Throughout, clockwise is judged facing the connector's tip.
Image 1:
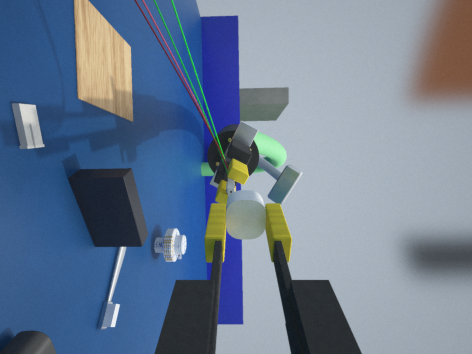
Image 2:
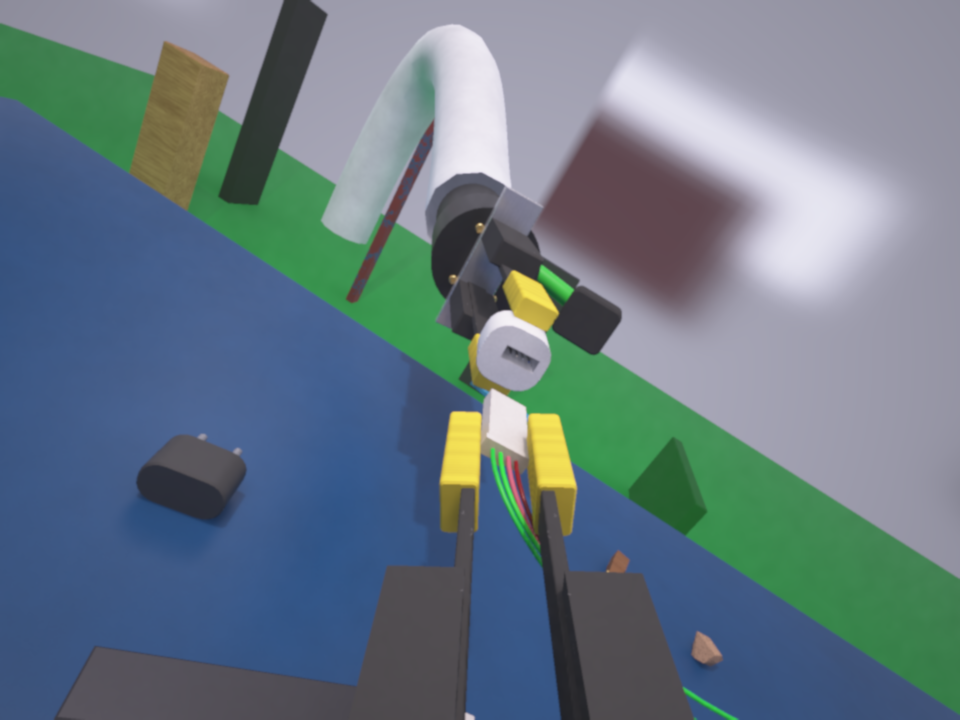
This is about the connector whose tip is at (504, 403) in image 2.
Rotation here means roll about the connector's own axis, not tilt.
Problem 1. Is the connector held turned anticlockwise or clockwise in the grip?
anticlockwise
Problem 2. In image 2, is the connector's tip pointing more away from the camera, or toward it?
away
